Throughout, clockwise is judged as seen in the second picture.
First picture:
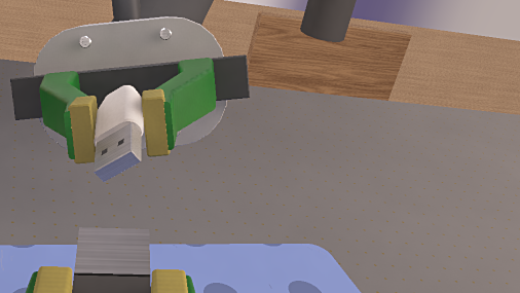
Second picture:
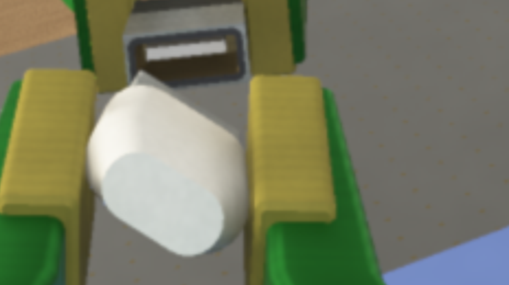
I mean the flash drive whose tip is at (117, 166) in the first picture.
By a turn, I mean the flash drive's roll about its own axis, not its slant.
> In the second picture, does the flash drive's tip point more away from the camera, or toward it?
away
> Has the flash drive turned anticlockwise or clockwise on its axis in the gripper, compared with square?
clockwise
